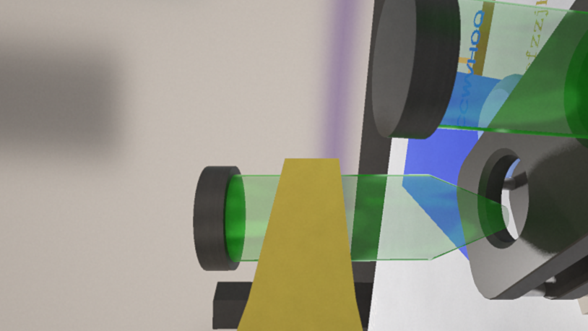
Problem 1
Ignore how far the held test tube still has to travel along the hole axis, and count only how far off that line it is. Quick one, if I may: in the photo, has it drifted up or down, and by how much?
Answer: Down, 6 mm
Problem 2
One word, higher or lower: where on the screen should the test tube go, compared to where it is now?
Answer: higher
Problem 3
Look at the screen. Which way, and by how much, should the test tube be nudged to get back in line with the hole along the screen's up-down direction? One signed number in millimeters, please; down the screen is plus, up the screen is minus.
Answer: -6 mm
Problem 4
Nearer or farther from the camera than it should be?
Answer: nearer
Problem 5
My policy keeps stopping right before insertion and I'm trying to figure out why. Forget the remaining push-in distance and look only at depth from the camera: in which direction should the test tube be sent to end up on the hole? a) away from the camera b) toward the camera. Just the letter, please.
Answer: a
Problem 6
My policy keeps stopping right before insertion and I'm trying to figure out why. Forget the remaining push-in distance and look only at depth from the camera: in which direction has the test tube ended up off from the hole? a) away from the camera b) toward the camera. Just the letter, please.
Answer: b
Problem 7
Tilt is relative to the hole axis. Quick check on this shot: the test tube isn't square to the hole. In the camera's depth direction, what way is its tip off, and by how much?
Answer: Toward the camera, 9°
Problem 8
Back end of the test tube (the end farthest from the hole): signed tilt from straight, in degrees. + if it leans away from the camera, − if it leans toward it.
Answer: 9°
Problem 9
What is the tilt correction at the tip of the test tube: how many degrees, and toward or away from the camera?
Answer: 9° away from the camera
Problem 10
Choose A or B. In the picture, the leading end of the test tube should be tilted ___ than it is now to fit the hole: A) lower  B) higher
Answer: A
